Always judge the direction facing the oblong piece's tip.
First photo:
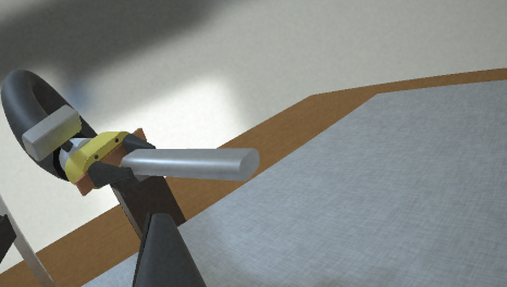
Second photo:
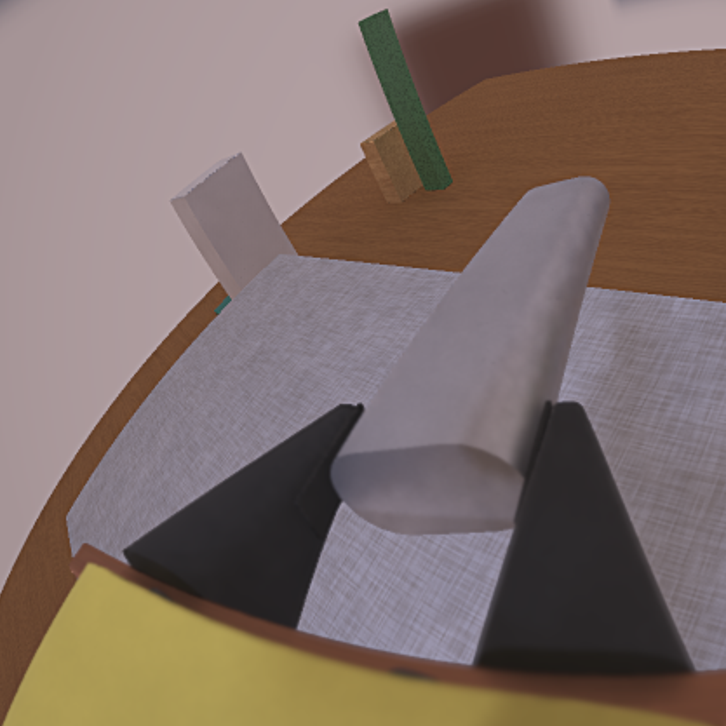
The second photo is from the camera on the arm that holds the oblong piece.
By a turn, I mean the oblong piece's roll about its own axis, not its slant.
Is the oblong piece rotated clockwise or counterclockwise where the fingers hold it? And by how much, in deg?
Clockwise, 8.6°

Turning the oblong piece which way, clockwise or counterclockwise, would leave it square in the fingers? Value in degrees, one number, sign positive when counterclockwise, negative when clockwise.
+8.6
